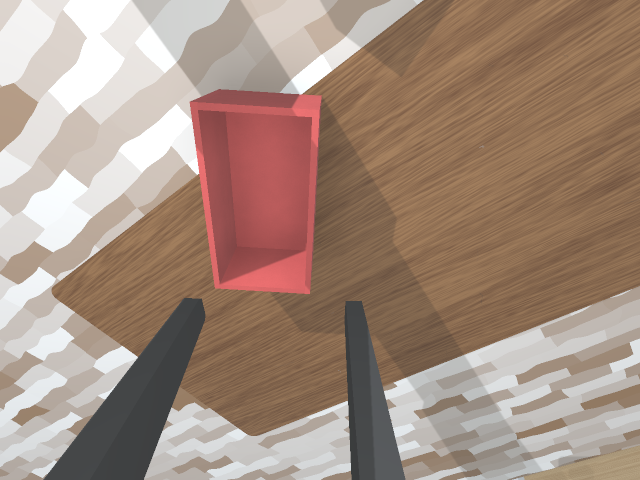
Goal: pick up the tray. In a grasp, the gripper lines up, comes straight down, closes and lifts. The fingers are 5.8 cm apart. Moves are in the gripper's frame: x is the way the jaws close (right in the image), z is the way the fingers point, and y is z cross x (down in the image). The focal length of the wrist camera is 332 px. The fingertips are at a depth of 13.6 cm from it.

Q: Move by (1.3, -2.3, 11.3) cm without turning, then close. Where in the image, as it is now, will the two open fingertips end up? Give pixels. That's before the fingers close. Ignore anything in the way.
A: (272, 165) and (359, 165)

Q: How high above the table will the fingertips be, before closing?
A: 3.4 cm

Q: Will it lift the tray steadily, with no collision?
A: Yes

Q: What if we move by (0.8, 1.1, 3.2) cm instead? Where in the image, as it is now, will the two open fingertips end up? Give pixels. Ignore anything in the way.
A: (243, 281) and (356, 282)

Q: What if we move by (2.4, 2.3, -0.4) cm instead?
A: (264, 353) and (398, 356)

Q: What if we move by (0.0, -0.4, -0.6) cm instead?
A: (196, 310) and (346, 313)

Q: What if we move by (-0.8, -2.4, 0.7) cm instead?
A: (177, 248) and (325, 250)
